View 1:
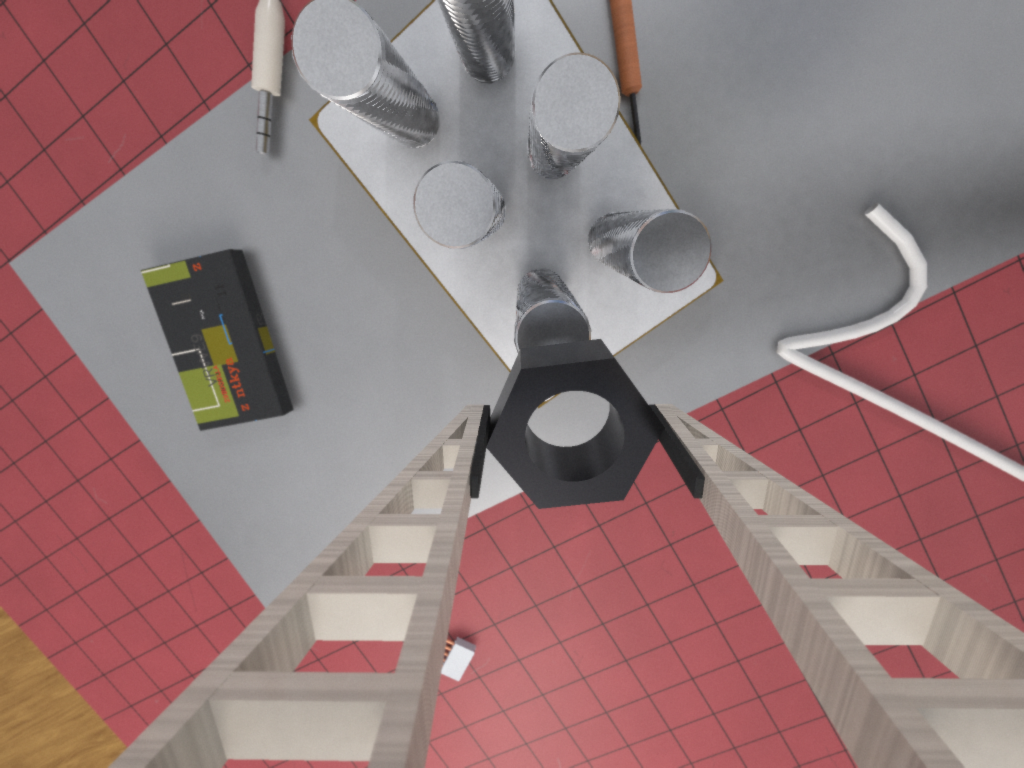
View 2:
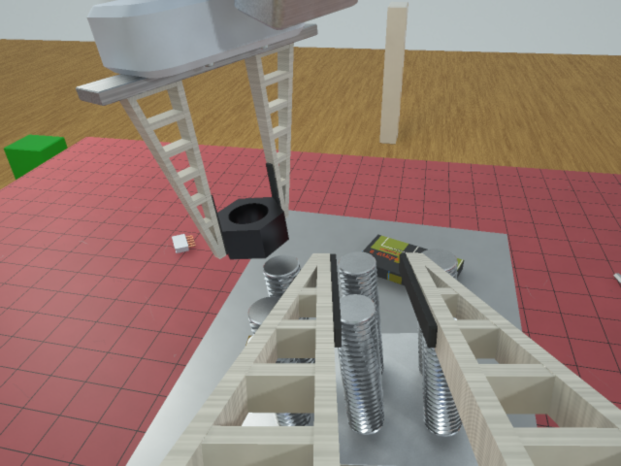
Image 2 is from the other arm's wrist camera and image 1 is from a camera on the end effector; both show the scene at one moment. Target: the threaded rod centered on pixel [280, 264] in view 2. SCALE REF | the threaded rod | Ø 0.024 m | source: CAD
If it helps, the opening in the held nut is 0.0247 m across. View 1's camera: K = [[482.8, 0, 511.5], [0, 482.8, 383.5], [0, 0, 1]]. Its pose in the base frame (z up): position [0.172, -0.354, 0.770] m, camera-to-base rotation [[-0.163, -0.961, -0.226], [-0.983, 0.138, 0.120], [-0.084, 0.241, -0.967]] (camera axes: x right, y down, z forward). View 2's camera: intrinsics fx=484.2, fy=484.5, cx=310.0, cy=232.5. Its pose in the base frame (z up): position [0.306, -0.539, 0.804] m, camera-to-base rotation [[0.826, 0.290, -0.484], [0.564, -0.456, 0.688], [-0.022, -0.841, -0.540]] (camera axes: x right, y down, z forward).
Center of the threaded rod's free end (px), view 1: (553, 338)
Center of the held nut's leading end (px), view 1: (566, 407)
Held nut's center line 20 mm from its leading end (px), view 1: (574, 436)
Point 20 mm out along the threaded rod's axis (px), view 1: (558, 356)
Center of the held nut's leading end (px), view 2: (254, 241)
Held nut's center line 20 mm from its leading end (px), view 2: (248, 213)
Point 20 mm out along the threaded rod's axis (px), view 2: (275, 237)
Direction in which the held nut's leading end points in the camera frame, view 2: [0.13, 0.83, 0.54]
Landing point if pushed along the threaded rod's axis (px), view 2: (258, 258)
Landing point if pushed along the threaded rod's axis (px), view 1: (562, 392)
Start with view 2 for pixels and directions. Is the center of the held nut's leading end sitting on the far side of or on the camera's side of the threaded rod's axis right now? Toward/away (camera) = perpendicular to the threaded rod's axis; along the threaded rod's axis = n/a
Far side
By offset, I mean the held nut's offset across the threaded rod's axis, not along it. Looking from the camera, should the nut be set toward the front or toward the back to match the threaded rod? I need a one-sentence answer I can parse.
It should be set toward the front.
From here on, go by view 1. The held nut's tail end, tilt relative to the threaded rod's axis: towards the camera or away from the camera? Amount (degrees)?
Towards, 1°
